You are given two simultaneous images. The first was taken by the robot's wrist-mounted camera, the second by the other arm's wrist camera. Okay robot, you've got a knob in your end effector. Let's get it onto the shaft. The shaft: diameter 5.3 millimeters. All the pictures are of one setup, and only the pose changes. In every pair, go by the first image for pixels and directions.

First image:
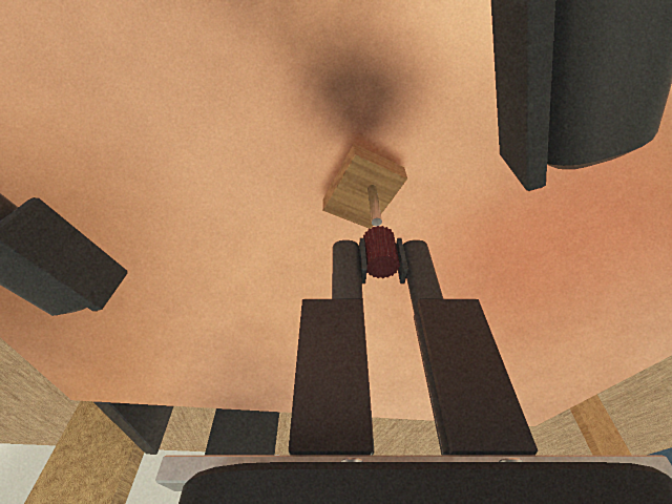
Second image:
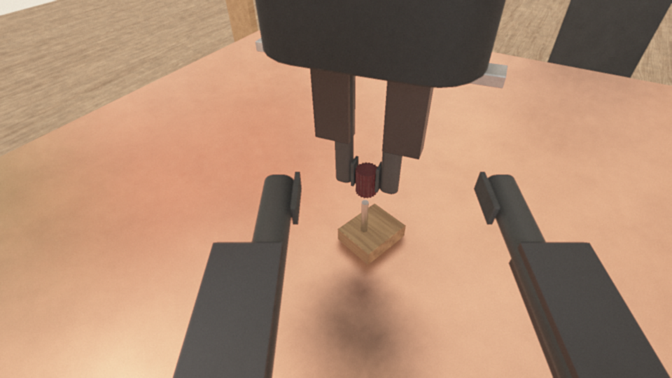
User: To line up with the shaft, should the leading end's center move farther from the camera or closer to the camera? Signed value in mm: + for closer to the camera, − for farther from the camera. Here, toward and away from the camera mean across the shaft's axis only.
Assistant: 1.6
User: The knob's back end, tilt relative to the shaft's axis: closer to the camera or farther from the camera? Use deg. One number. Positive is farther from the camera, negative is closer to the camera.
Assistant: 0
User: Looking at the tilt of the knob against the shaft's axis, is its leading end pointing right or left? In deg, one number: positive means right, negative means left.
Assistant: 0
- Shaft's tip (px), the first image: [376, 222]

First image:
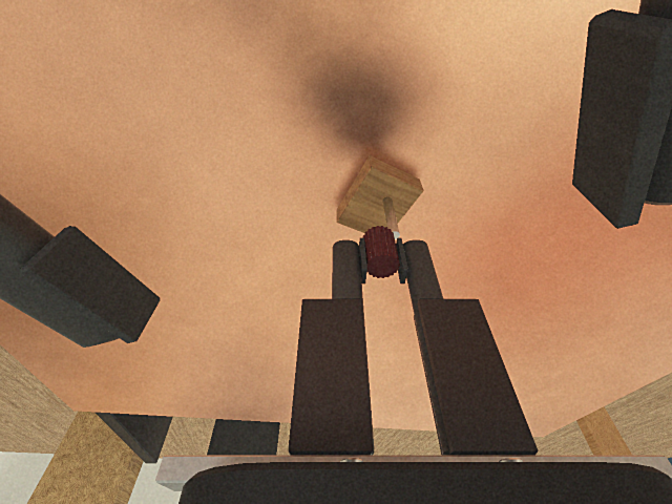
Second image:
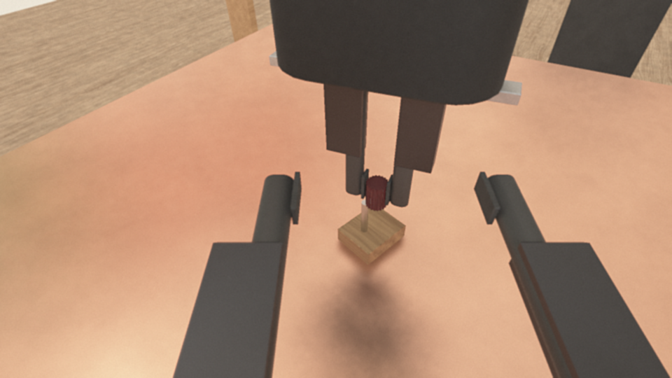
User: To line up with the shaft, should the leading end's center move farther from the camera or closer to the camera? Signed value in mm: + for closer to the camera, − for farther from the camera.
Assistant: -3.1
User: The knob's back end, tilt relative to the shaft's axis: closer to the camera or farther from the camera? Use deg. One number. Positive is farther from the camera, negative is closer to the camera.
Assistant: 0
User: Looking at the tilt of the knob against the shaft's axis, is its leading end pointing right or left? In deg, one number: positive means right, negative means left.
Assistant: 0
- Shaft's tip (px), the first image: [394, 235]

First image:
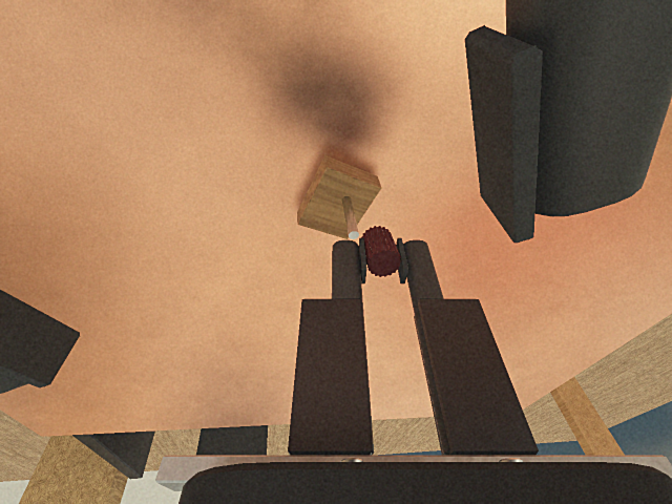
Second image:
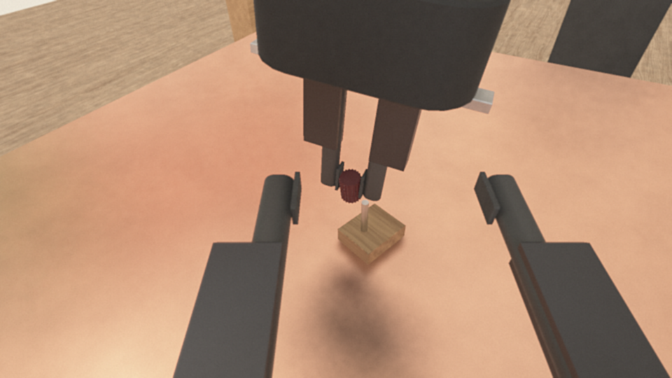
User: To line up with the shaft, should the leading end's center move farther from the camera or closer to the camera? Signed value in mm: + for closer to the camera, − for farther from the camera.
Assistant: 2.4
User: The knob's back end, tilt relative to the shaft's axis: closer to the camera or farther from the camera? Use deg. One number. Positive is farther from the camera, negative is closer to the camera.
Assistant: -9
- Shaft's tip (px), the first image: [353, 235]

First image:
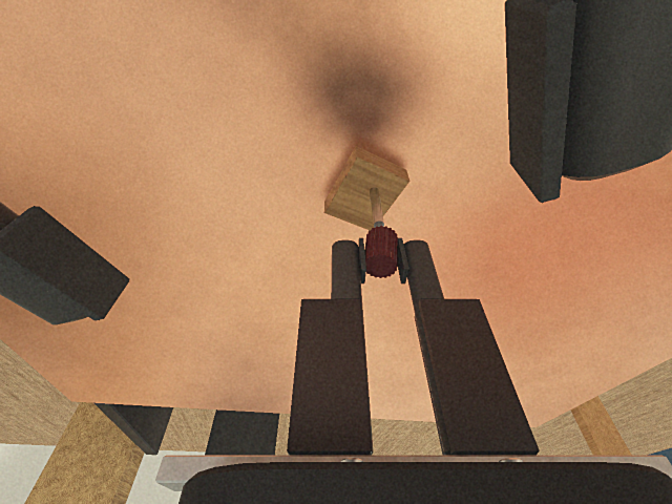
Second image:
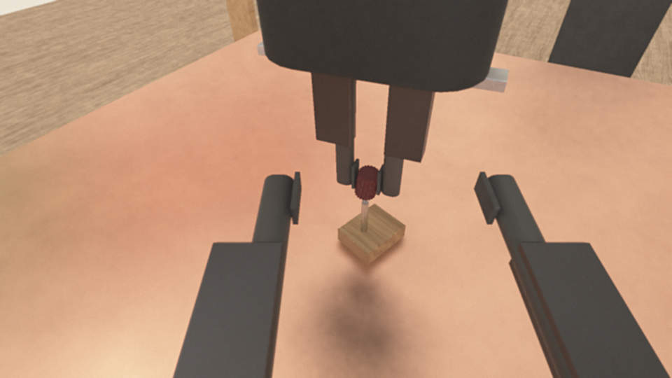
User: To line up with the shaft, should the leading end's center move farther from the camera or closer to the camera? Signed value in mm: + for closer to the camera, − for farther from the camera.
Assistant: 1.4
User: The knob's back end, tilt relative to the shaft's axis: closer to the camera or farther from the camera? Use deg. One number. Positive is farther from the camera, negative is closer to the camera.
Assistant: -3
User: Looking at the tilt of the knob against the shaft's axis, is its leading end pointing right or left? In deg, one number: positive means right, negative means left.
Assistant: 8
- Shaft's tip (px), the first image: [379, 225]
